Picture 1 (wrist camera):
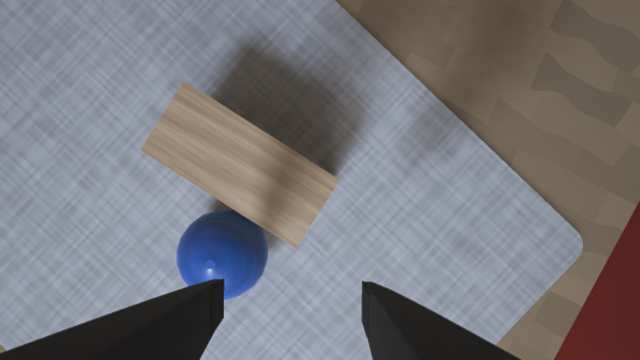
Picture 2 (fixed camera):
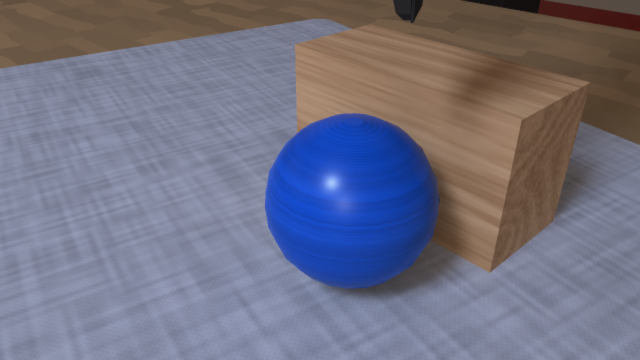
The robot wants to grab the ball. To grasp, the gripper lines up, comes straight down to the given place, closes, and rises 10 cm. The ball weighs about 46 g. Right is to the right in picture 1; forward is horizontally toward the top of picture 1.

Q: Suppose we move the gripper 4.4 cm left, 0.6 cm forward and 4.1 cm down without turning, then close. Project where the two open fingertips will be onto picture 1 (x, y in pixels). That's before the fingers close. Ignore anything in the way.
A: (163, 263) and (272, 264)

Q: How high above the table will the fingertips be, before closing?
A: 4.4 cm

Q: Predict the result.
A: It slips out of the fingers as they lift.

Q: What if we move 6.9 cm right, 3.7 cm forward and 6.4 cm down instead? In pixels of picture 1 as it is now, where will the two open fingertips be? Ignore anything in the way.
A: (363, 202) and (460, 203)

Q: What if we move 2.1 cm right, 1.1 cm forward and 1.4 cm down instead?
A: (276, 264) and (402, 266)

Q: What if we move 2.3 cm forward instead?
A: (224, 246) and (361, 248)
